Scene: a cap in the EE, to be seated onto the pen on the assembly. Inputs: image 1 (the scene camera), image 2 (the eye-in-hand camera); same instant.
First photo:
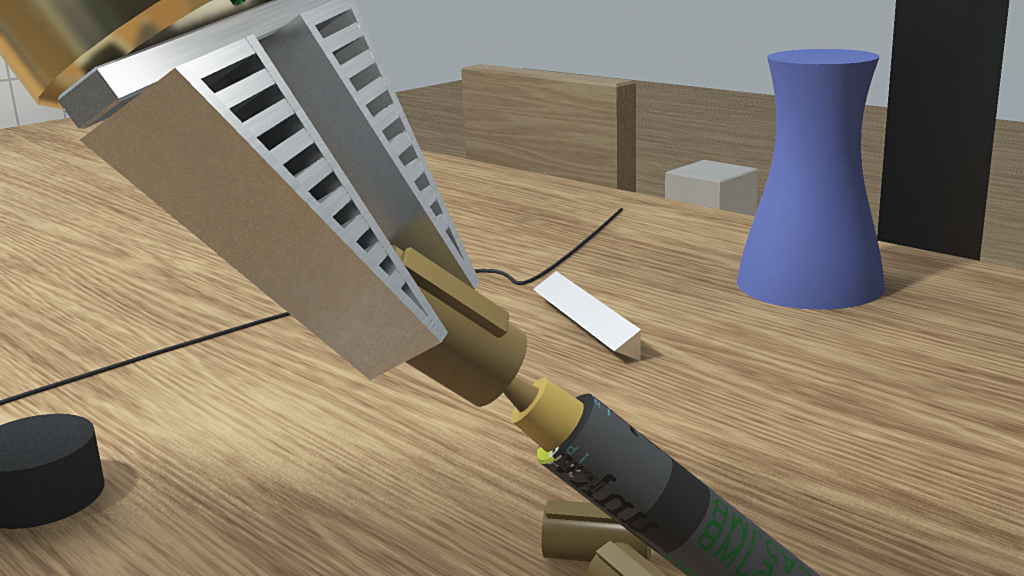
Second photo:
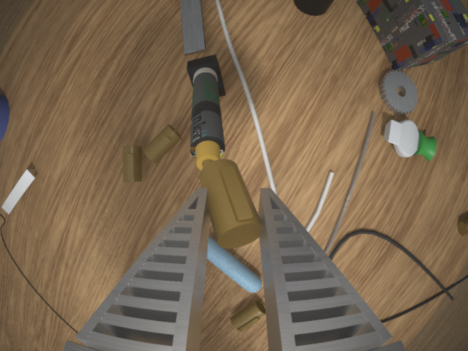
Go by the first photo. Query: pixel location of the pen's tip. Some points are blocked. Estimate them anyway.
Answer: (505, 381)
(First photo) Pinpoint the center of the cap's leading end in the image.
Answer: (499, 368)
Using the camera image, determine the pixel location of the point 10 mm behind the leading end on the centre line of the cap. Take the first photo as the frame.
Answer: (462, 344)
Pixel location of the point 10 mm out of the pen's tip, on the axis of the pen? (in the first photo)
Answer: (469, 353)
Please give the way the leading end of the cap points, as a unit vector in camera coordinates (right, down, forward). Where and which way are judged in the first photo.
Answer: [0.77, 0.52, 0.37]
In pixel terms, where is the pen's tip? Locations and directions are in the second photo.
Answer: (208, 173)
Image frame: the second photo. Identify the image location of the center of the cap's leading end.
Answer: (218, 173)
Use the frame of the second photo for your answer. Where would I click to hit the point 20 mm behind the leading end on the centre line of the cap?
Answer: (231, 208)
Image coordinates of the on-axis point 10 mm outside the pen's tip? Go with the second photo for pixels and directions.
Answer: (209, 189)
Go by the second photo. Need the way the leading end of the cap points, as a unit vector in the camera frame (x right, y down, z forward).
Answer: [-0.29, -0.72, 0.63]
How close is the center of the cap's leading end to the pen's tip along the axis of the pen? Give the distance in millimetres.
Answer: 4 mm
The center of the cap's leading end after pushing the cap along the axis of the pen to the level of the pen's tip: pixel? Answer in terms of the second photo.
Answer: (218, 166)
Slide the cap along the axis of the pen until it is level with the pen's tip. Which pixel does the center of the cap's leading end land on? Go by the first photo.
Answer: (515, 381)
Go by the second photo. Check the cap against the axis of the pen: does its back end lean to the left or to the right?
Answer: right
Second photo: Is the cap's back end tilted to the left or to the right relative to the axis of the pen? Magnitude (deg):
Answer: 10 degrees right
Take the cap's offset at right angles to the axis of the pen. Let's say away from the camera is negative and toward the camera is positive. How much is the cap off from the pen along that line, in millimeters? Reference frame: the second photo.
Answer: +5 mm
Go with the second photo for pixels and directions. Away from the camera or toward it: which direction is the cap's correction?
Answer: Away from the camera.
